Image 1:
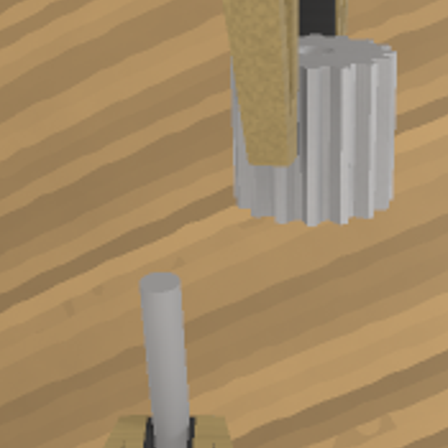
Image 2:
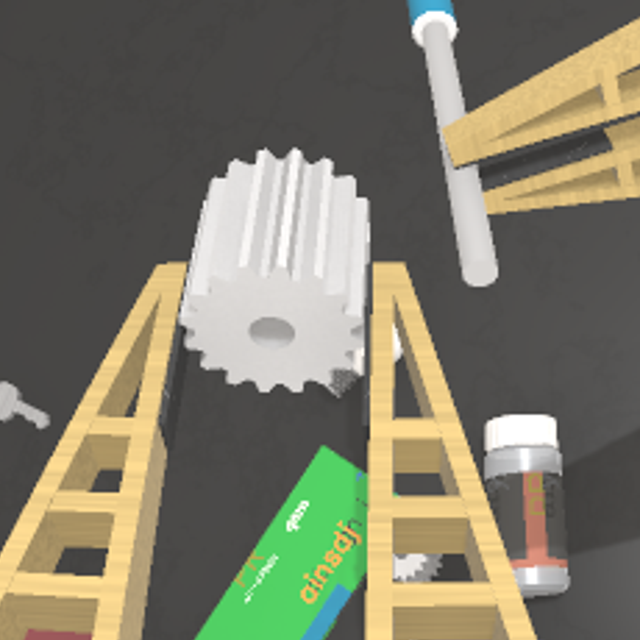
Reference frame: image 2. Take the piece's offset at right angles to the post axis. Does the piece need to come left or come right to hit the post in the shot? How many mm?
Right, 25.6 mm
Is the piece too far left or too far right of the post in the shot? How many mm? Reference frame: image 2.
Left, 25.6 mm
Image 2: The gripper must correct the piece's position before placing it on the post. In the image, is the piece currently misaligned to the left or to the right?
To the left
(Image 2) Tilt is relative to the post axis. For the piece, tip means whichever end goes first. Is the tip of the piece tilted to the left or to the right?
The tip is tilted to the right.
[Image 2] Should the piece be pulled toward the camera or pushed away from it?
pushed
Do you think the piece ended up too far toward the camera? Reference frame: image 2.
Yes
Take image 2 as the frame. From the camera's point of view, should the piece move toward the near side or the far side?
Toward the far side.
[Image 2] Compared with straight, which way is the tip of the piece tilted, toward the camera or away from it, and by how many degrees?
Toward the camera, 2°
